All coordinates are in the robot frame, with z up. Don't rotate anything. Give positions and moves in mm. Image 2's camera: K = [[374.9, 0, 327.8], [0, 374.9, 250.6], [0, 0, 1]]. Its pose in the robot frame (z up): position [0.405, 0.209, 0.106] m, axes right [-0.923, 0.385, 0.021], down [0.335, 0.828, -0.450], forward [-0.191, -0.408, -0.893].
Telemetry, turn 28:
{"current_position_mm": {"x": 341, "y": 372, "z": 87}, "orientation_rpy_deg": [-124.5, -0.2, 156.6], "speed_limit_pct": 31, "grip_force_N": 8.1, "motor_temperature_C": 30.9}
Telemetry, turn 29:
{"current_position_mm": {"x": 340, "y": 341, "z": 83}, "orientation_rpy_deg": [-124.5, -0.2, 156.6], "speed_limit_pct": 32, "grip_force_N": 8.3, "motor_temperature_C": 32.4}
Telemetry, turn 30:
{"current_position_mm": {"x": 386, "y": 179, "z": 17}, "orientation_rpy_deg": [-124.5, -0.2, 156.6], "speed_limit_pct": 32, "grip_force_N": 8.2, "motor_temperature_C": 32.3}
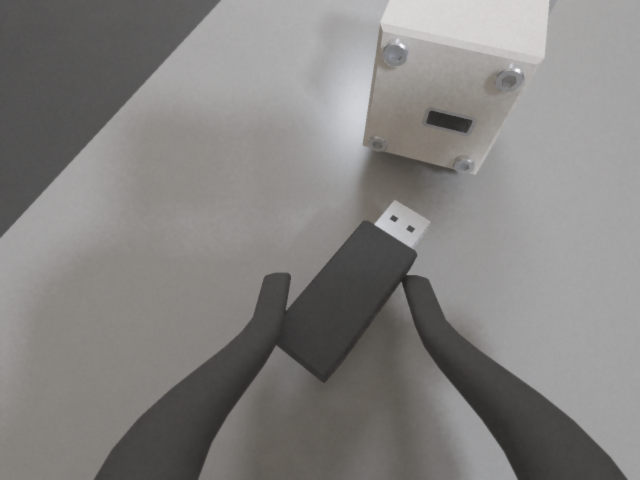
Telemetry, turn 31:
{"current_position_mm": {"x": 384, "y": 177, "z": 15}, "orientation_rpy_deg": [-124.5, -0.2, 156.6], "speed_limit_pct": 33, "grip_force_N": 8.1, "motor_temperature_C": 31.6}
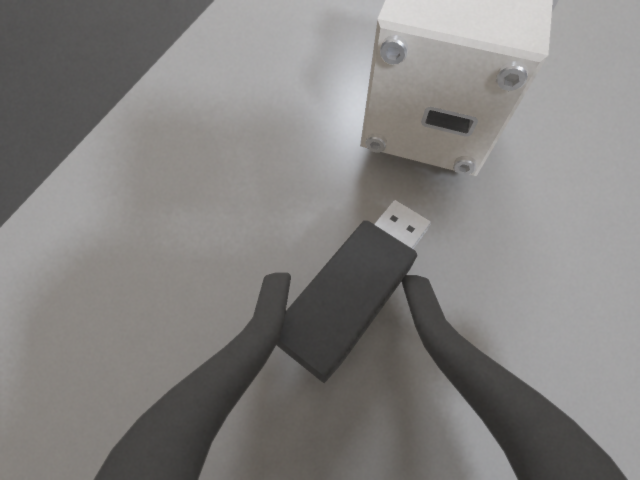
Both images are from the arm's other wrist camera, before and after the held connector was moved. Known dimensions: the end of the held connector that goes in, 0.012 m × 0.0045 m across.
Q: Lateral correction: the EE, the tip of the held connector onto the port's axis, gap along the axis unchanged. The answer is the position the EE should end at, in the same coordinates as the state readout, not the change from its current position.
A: {"x": 382, "y": 179, "z": 26}
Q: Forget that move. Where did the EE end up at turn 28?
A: {"x": 341, "y": 372, "z": 87}
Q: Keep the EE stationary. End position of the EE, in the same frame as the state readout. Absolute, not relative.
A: {"x": 384, "y": 177, "z": 15}
